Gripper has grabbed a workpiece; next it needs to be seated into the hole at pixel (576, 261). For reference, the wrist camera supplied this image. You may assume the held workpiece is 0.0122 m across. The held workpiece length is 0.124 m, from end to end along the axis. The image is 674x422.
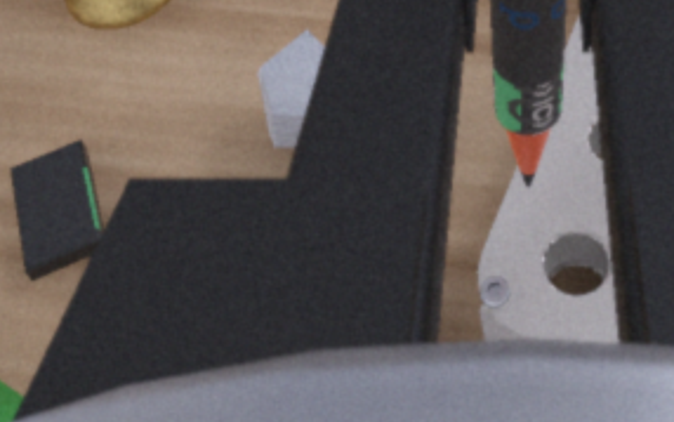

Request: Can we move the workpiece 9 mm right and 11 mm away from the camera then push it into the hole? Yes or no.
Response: No. That move goes the wrong way. Swing the workpiece's rear end 3° left, pivoting on its lower end. Move the workpiece 9 mm right and 11 mm towards the camera. Then push it straight in.

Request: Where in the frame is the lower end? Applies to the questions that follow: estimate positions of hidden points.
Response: (528, 184)

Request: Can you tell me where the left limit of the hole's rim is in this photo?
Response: (543, 263)

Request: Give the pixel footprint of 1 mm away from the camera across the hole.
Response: 5.0

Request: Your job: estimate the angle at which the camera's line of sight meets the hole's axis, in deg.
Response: 25

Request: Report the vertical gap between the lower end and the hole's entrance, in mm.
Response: 11

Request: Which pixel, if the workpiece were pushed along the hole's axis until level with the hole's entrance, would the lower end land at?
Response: (530, 211)

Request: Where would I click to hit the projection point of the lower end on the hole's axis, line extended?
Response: (575, 234)

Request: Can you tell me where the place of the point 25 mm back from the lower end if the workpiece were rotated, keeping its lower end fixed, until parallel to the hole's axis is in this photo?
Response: (522, 114)
